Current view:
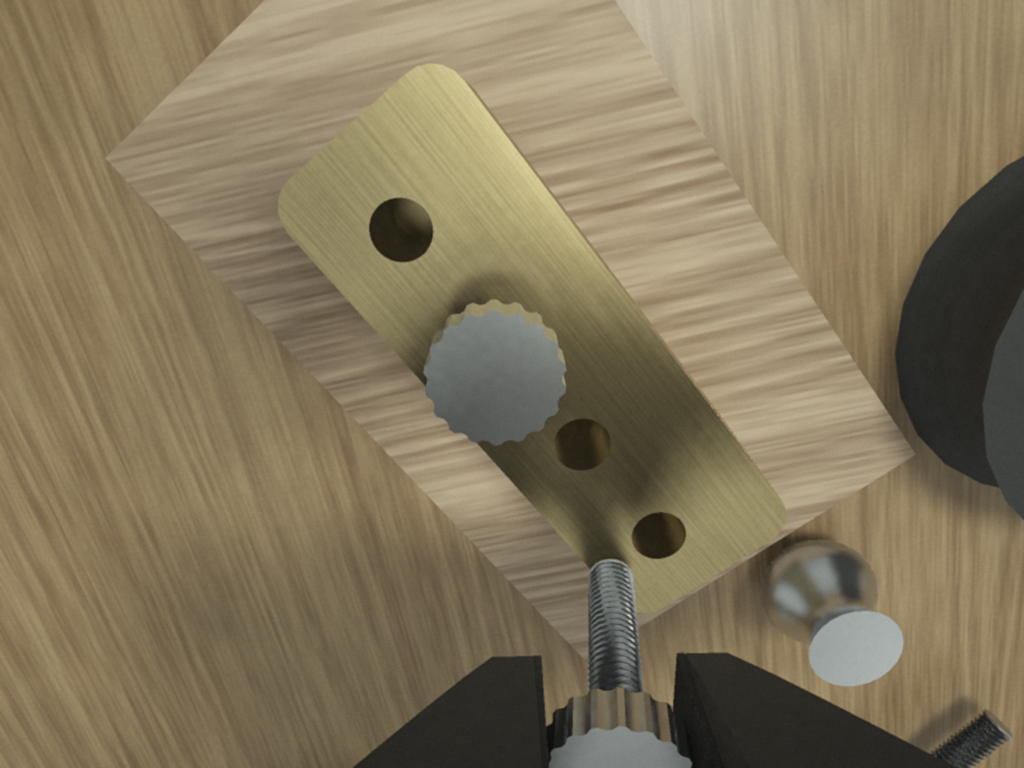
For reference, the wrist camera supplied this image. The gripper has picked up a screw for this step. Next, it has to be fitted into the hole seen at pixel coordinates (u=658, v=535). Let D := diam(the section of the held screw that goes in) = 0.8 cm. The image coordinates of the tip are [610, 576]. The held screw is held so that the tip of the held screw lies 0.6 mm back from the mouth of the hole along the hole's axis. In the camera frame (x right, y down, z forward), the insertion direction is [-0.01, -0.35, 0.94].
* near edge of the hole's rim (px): [652, 513]
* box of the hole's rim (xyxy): [631, 512, 686, 559]
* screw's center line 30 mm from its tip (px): [616, 714]
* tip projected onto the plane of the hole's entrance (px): [610, 574]
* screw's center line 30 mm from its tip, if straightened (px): [641, 709]

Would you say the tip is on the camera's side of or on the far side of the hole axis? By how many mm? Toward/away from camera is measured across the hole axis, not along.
far side, 5.1 mm

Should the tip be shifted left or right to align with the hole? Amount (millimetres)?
right, 9.9 mm

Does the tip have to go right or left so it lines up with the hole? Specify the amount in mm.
right, 9.9 mm

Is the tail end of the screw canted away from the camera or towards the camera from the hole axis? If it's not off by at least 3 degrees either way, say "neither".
neither

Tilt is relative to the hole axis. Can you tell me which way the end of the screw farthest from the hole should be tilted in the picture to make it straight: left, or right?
Right

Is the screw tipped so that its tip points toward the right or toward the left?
Its tip points toward the right.
